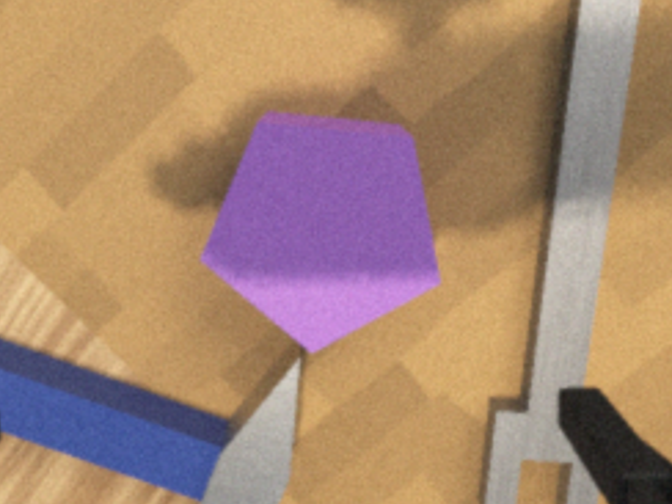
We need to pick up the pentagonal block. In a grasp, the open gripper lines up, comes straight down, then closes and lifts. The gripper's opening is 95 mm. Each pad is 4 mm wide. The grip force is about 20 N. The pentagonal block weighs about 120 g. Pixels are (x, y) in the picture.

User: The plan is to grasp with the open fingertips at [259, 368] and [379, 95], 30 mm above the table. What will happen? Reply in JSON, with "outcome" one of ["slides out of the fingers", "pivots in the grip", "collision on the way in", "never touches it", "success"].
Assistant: {"outcome": "success"}
